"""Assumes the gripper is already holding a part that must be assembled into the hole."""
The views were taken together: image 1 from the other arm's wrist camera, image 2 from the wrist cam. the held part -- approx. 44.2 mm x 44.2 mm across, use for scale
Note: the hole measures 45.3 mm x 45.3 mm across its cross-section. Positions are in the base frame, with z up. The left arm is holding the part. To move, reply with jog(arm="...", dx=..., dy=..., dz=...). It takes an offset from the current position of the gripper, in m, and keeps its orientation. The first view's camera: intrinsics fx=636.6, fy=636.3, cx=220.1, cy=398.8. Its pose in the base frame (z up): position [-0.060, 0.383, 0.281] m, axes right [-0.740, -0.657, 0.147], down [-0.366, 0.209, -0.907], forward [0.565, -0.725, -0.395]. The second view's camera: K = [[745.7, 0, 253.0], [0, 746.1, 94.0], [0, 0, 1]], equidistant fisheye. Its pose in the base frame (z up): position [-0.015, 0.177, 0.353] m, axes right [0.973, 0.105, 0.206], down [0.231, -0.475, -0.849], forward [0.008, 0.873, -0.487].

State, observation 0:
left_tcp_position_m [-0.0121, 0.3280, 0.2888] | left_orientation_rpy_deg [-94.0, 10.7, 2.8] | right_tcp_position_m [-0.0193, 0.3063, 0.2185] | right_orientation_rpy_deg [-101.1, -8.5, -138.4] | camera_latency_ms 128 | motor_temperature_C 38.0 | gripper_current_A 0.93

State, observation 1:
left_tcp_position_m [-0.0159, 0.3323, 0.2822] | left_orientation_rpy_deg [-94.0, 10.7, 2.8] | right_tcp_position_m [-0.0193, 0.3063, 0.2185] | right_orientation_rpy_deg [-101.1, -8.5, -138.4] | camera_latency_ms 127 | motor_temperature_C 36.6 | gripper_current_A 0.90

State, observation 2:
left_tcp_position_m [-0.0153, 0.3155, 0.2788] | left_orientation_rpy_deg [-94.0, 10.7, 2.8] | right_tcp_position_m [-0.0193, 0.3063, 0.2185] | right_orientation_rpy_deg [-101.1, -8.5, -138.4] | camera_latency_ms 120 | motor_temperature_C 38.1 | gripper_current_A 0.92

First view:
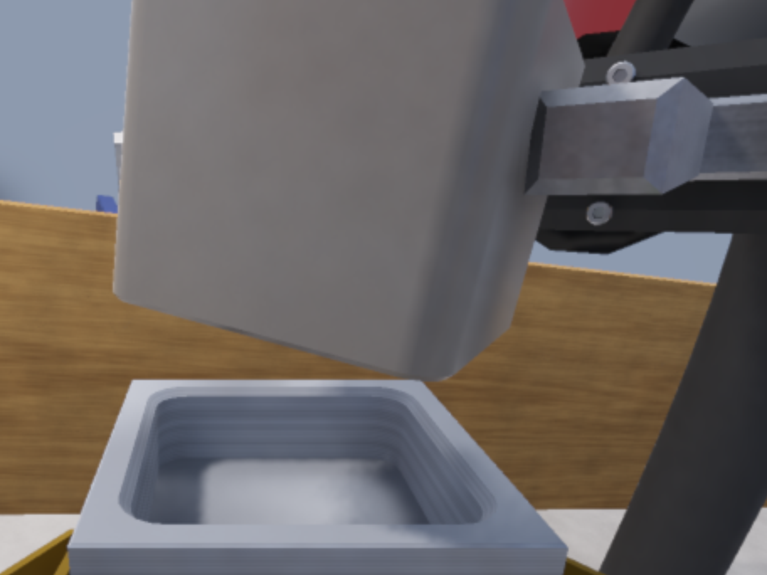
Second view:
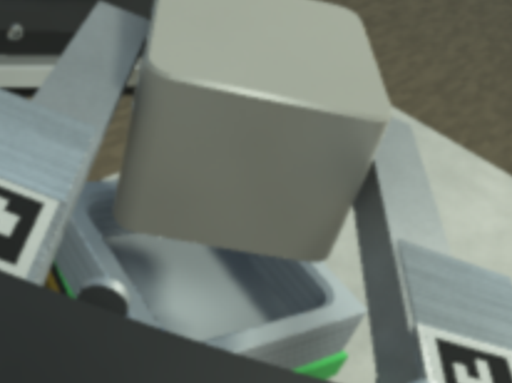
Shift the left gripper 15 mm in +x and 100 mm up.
jog(arm="left", dx=0.0150, dy=0.0000, dz=0.1000)

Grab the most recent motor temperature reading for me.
38.1 C
